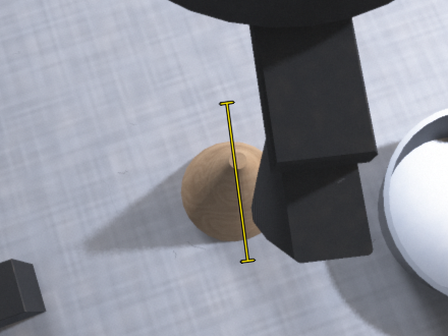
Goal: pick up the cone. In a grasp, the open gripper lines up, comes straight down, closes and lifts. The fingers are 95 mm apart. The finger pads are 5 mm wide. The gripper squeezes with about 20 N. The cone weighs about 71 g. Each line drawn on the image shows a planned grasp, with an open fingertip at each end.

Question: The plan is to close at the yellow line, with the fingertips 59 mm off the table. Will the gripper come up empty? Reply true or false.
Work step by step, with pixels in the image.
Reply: Open fingertips: (226, 103) and (247, 260)
Way in: clear.
The fingers overlap it by 21 mm from their tips.
Width at the pads: 25 mm
Once gripped, the pads press on it about 20° from head-on.
Weight: about 71 g
Center of mass: (233, 183), 0 mm horizontally from the middle of where it's gripped
The pads can hold that.
Answer: false
